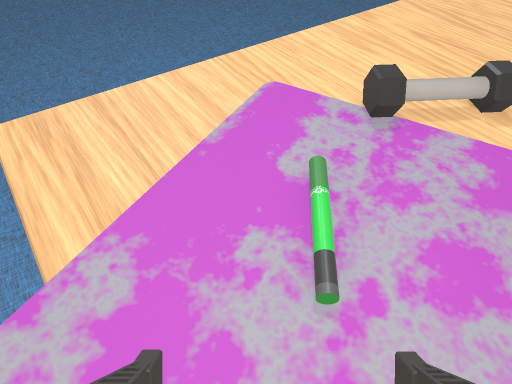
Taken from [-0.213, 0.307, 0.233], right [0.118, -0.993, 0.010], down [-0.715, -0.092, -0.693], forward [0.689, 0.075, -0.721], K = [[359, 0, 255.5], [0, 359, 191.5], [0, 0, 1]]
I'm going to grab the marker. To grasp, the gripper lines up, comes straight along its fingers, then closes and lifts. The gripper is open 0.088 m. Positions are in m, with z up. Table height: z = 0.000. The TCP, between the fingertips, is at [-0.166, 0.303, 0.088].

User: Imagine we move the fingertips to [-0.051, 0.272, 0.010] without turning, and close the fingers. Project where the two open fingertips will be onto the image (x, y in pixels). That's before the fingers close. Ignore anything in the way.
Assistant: [266, 247] and [383, 248]

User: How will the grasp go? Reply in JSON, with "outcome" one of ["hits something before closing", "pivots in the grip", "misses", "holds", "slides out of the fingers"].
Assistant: {"outcome": "holds"}

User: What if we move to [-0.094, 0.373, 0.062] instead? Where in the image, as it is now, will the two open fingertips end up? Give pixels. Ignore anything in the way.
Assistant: [90, 237] and [241, 238]

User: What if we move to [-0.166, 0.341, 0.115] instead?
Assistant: [37, 326] and [300, 328]
